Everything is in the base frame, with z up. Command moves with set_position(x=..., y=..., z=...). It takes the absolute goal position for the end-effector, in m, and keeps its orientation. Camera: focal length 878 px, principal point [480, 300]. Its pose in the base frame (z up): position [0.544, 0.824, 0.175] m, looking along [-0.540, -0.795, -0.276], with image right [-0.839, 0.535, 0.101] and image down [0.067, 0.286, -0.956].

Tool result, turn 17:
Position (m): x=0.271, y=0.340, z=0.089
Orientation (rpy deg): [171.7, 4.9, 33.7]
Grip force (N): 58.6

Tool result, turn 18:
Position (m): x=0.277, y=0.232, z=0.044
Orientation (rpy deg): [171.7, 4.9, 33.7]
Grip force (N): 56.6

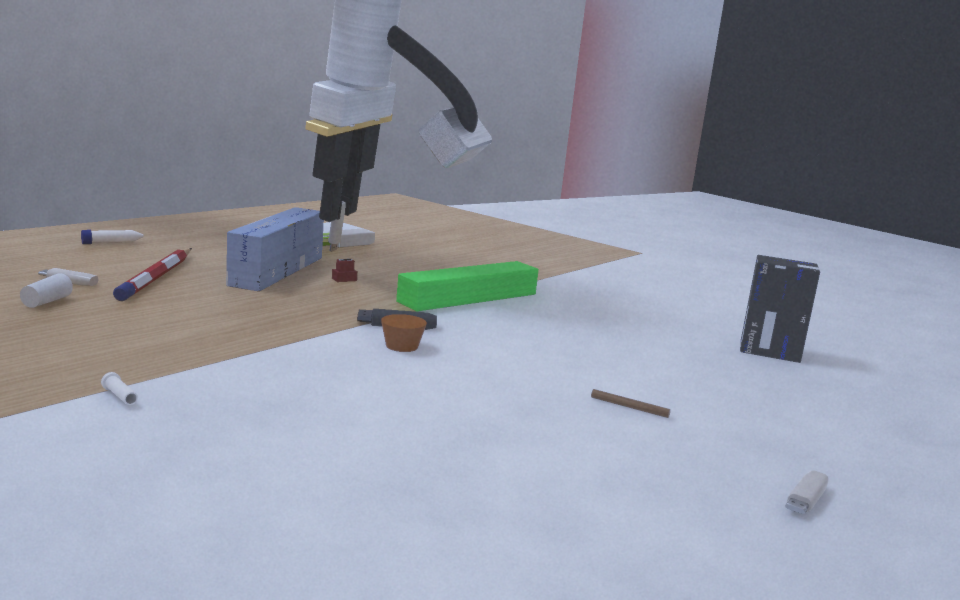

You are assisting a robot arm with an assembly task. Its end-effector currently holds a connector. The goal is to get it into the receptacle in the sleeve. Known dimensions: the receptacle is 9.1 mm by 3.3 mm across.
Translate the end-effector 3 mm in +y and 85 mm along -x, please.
set_position(x=0.192, y=0.235, z=0.044)
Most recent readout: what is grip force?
56.6 N
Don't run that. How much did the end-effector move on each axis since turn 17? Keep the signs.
x=0.006, y=-0.108, z=-0.045
